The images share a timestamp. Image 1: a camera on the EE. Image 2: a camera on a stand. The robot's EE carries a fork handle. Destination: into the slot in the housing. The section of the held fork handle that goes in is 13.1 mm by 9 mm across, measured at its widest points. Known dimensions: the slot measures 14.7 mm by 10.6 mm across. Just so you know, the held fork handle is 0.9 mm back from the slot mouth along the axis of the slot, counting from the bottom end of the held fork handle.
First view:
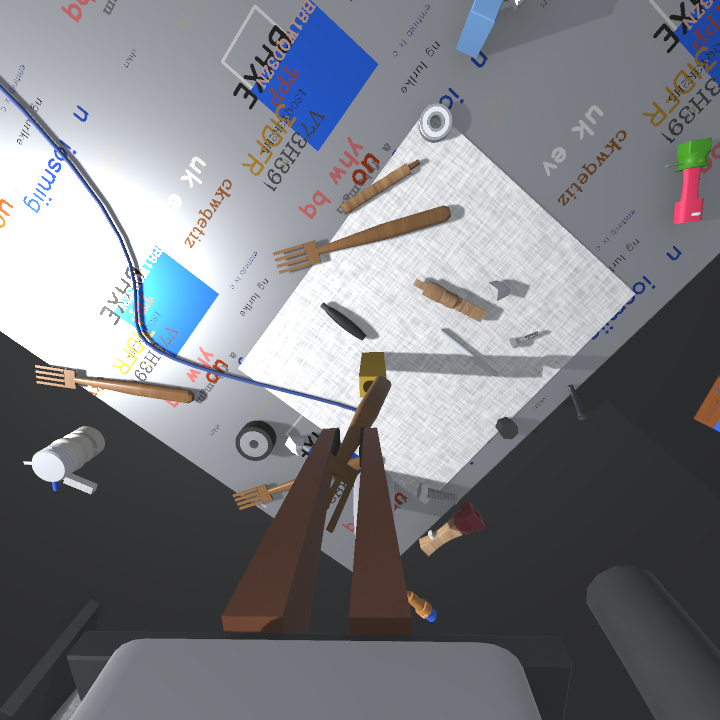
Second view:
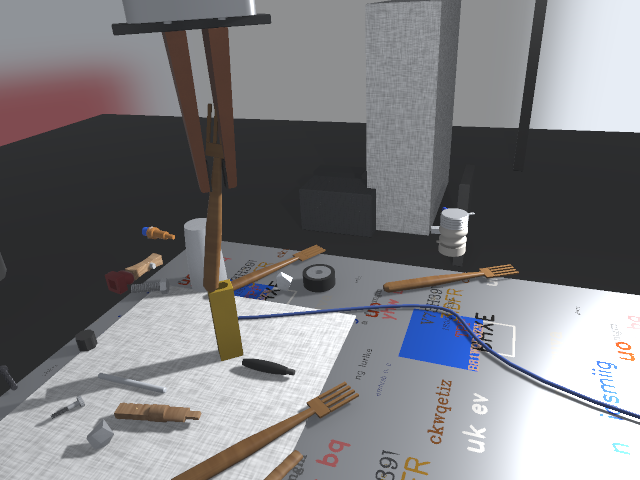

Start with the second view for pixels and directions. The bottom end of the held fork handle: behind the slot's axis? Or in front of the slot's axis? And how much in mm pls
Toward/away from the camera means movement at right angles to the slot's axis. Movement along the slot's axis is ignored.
5.3 mm in front
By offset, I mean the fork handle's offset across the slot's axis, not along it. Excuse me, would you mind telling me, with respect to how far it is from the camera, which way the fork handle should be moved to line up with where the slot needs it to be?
Farther from the camera
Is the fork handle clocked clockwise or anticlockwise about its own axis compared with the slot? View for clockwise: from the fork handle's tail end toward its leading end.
Clockwise
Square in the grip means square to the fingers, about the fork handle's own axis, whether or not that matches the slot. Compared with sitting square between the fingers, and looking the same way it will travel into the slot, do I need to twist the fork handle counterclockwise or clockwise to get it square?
counterclockwise
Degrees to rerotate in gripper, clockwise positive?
-31°
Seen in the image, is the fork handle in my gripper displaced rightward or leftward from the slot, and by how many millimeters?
Leftward, 7.8 mm
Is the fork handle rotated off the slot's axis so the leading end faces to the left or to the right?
Left
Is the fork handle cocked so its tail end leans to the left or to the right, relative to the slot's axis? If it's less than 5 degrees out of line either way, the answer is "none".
Right
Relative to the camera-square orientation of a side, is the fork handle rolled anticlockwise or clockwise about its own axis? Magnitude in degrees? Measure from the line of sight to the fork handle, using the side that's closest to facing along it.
Hard to tell from this view: probably between 42 degrees clockwise and 12 degrees clockwise. A closer look or another angle would help.
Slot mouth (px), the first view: [372, 387]
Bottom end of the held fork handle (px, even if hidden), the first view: [383, 381]
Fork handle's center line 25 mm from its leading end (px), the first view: [377, 393]
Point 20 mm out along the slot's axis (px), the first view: [372, 396]
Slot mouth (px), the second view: [219, 286]
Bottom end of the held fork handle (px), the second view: [210, 290]
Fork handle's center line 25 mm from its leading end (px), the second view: [211, 263]
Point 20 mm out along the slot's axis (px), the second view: [215, 265]
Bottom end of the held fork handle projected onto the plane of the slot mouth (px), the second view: [210, 290]
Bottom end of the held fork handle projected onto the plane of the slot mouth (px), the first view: [383, 380]
